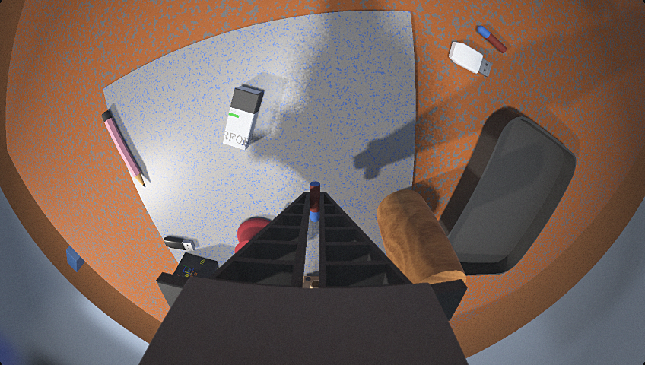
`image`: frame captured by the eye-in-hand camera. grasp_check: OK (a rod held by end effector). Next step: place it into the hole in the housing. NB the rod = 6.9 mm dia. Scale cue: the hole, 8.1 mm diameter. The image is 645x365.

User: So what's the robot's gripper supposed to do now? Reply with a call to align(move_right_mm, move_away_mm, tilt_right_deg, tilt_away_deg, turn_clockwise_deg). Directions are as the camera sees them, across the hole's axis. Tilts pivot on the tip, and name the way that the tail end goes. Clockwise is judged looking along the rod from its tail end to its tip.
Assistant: align(0.4, -0.1, 0, 0, 0)
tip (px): (315, 220)
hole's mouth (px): (315, 284)
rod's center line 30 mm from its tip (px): (314, 185)
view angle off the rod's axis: 51°
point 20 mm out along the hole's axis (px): (315, 271)
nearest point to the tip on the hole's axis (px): (315, 220)
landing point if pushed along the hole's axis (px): (315, 283)
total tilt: 0°
